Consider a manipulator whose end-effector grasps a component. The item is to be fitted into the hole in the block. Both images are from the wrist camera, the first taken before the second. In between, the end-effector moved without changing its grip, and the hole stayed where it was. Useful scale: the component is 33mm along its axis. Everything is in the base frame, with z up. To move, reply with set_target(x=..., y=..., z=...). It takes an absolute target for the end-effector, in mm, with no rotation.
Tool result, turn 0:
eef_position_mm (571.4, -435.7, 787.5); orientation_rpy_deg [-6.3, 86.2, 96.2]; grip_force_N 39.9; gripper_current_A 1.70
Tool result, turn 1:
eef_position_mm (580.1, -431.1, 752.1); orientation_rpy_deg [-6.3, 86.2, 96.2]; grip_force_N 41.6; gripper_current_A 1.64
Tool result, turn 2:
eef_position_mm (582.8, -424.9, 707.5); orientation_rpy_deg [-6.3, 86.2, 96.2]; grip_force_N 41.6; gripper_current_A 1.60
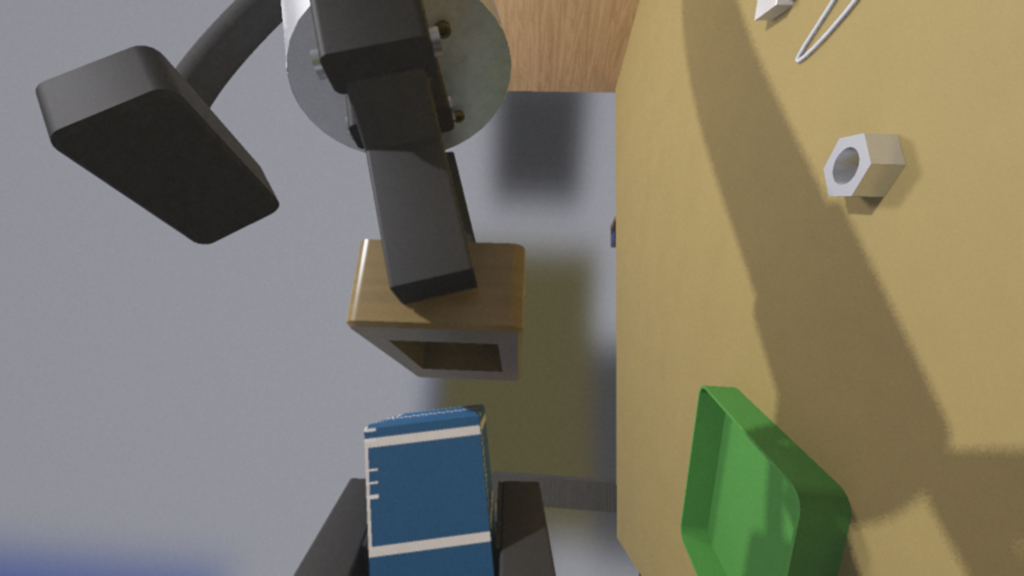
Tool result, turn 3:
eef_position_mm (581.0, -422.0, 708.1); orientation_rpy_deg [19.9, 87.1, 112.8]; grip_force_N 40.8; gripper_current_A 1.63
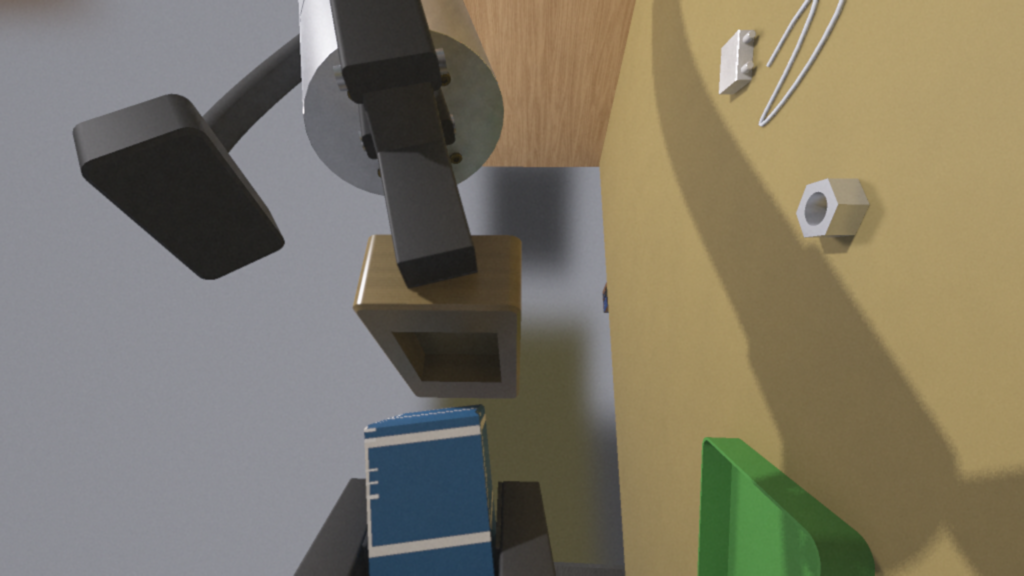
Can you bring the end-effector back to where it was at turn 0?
set_target(x=571.4, y=-435.7, z=787.5)
